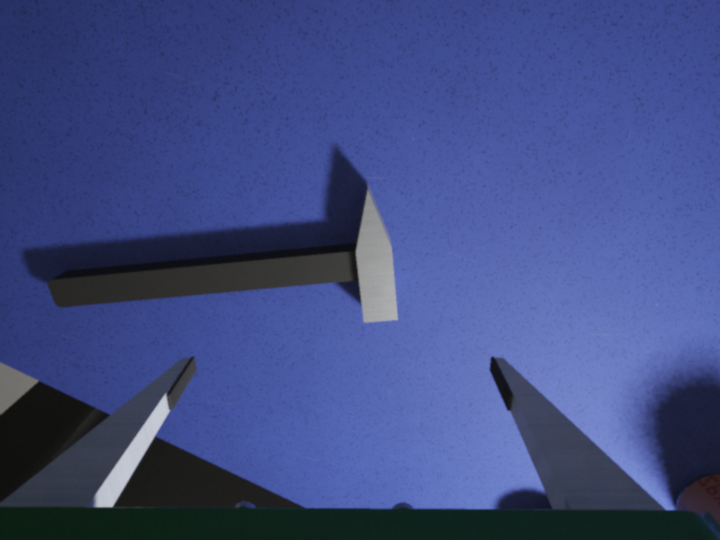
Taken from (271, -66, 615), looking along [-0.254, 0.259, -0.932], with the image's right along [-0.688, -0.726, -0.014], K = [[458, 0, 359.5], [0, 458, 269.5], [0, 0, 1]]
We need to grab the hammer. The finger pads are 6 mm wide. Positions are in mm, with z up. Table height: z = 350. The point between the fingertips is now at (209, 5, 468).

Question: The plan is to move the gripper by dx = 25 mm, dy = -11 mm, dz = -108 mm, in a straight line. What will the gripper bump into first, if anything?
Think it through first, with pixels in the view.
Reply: Path of the gripper's tip: (342, 363) to (334, 220)
Height above the table: 118 mm to 11 mm
Nothing is in the way.
Answer: Nothing

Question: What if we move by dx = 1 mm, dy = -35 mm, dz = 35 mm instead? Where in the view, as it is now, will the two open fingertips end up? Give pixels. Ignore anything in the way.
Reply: (229, 357) and (620, 357)

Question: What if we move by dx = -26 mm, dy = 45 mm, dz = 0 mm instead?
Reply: (176, 465) and (441, 466)

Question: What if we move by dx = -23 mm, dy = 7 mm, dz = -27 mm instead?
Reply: (246, 371) and (493, 371)

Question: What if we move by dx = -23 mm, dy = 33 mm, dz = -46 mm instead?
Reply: (222, 379) and (442, 379)

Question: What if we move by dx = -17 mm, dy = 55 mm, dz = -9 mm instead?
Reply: (154, 450) and (406, 451)

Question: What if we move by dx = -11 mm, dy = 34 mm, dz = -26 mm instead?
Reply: (188, 390) and (430, 390)

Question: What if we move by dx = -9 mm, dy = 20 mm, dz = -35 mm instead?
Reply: (209, 358) and (448, 358)

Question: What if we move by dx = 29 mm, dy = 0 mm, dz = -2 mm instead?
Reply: (135, 309) and (438, 308)
